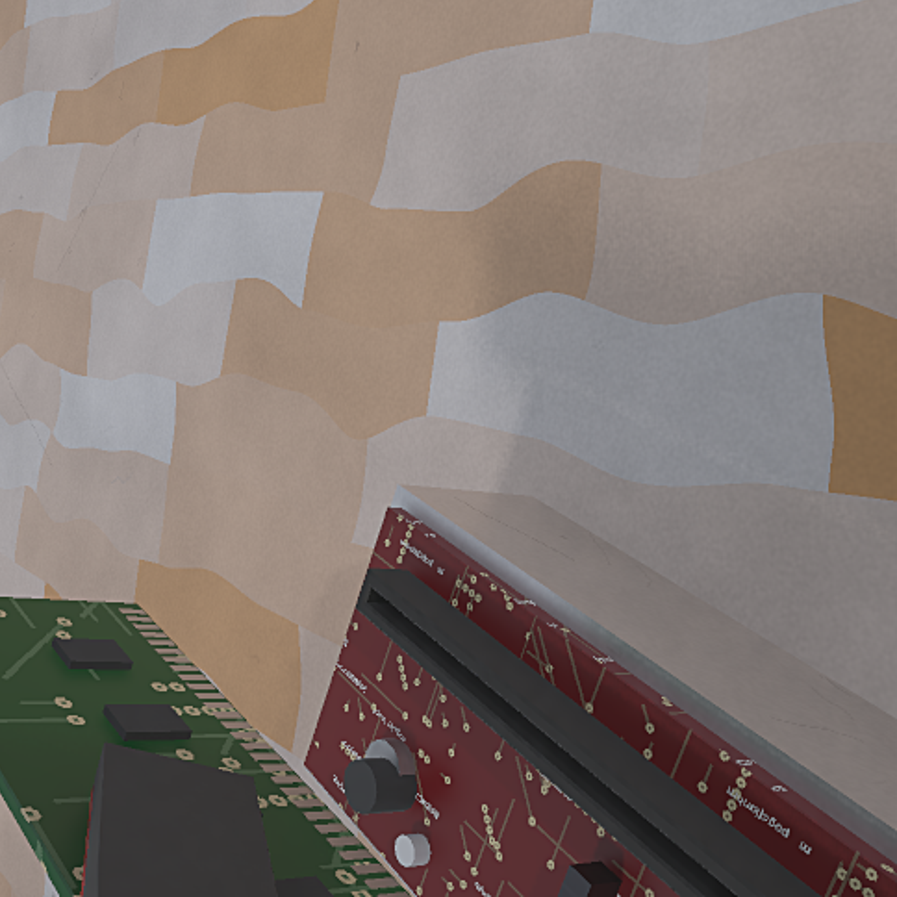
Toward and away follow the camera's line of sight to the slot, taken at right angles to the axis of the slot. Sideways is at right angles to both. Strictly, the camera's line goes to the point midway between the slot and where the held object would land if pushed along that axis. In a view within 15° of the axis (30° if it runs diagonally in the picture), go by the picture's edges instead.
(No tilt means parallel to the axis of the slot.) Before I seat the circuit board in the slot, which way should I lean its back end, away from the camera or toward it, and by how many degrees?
Away from the camera, by 3 degrees.

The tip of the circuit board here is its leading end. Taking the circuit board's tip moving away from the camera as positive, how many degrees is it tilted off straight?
3°

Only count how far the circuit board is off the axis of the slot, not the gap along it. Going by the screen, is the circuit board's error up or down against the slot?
The error is up on the screen.

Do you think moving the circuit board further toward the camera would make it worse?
No
